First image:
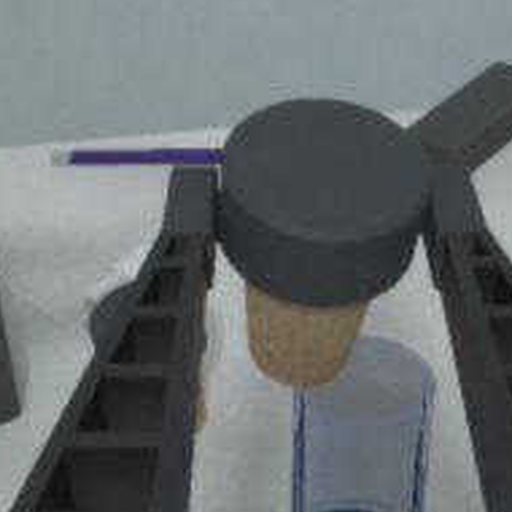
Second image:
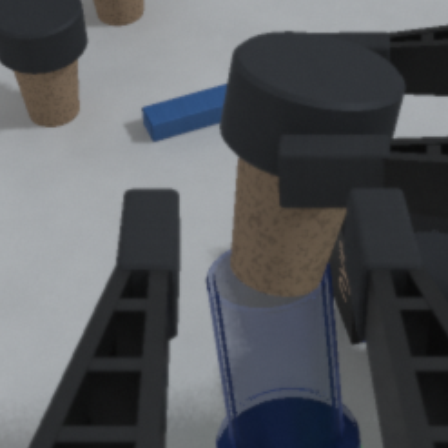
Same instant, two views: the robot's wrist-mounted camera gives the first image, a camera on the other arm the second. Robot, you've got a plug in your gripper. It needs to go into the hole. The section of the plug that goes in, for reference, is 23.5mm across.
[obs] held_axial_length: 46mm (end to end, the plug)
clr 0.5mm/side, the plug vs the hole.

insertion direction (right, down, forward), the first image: [0.01, 0.89, 0.46]
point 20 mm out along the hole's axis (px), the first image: (367, 289)
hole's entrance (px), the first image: (363, 376)
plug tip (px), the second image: (275, 269)
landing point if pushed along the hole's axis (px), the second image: (280, 309)
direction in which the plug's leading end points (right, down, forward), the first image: [-0.07, 0.73, 0.68]
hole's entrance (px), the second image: (268, 273)
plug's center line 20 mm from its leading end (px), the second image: (293, 185)
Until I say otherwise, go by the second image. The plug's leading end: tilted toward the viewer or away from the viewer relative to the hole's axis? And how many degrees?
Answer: 2 degrees toward
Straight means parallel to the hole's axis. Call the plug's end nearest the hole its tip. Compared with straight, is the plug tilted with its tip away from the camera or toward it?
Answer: It's tilted with its tip toward the camera.
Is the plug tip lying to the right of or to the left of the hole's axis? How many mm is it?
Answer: 1.7 mm right
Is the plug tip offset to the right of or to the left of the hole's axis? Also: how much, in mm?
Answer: 1.7 mm right
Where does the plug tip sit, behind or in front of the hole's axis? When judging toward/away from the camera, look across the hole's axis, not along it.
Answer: in front
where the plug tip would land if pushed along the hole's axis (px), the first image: (298, 388)
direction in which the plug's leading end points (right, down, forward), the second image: [-0.15, 0.85, 0.50]
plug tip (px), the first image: (299, 344)
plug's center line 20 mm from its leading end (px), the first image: (310, 272)
